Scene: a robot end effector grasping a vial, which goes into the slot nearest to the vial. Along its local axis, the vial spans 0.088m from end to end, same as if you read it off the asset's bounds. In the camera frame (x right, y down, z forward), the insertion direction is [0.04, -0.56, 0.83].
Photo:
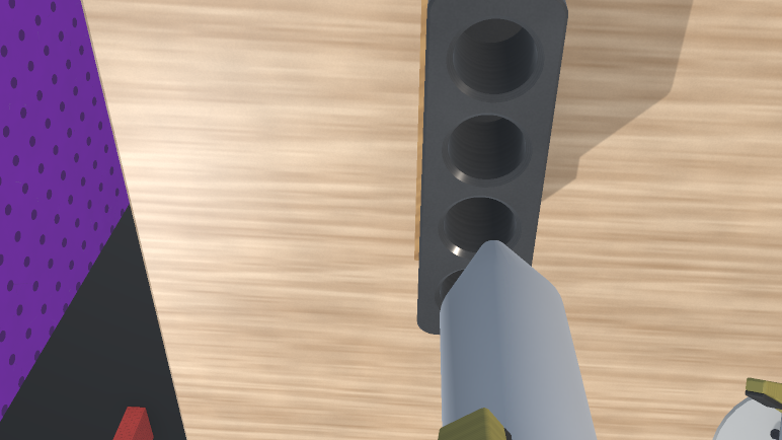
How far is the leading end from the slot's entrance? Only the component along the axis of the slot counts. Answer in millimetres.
86 mm

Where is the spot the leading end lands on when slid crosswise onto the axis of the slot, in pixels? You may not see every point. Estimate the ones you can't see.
(506, 244)

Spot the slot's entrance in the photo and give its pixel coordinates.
(495, 60)

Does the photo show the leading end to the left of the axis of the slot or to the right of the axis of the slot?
Left

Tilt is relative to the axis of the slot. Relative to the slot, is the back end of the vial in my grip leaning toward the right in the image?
Yes

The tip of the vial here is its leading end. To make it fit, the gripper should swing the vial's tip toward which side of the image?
Right

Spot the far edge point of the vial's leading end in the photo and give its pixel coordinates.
(493, 262)

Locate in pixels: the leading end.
(493, 251)

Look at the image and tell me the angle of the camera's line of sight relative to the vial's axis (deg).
35.5°

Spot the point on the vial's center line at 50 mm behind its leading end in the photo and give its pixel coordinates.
(517, 430)

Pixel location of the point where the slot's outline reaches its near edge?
(493, 21)

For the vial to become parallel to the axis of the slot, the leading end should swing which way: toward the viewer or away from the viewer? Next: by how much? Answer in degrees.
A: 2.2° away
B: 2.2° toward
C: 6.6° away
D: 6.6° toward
D

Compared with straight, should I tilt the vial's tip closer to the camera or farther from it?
Closer to the camera.

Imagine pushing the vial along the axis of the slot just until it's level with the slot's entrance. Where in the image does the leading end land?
(485, 66)

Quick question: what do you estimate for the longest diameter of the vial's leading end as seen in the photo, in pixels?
28 px

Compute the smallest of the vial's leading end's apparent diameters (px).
22 px

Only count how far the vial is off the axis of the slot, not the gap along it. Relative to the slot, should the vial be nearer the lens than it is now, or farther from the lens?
Nearer

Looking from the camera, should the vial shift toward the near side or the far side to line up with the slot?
Near side

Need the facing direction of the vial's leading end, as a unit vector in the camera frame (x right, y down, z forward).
[0.00, -0.46, 0.89]
